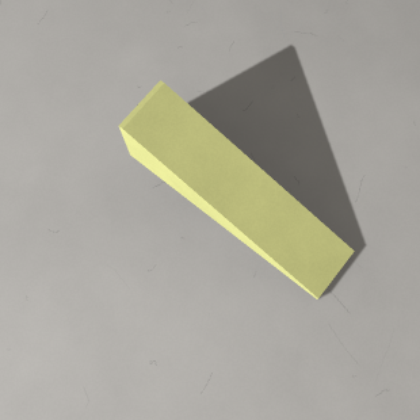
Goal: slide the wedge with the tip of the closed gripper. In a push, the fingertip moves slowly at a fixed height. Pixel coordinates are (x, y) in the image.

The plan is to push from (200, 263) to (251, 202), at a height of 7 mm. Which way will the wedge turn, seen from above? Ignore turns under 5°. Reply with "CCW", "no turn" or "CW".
CCW
